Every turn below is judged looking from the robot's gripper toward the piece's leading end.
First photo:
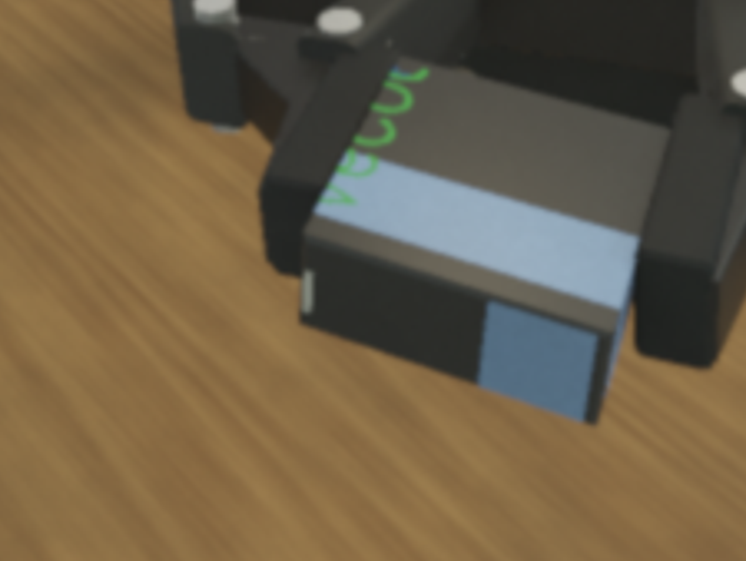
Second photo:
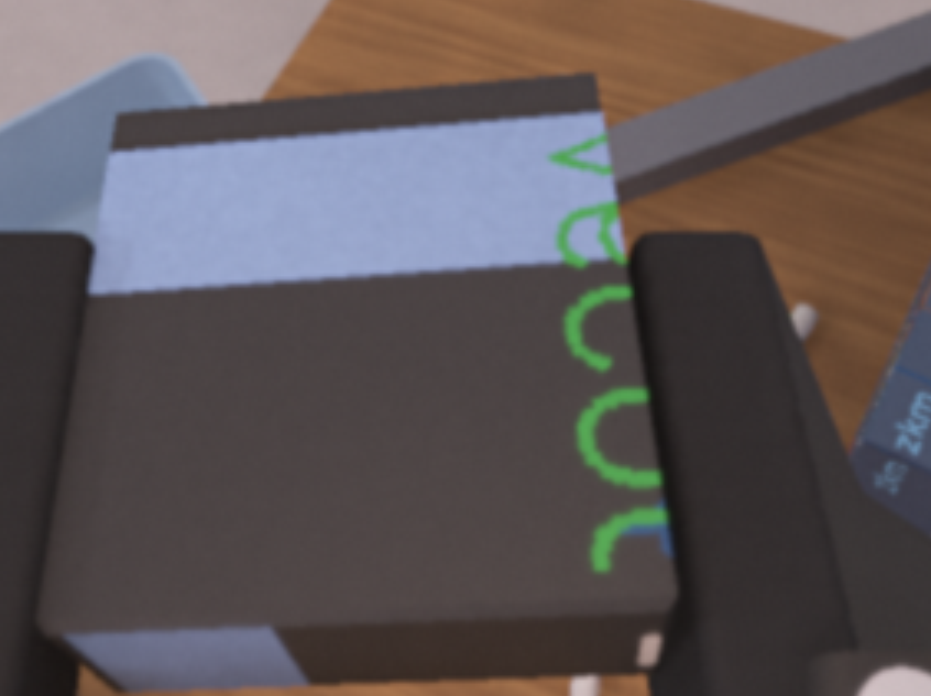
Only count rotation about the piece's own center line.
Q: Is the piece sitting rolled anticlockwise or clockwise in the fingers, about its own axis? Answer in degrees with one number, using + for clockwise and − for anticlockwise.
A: -7.6
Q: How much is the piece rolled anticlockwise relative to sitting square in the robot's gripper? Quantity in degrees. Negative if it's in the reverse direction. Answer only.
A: 7.6
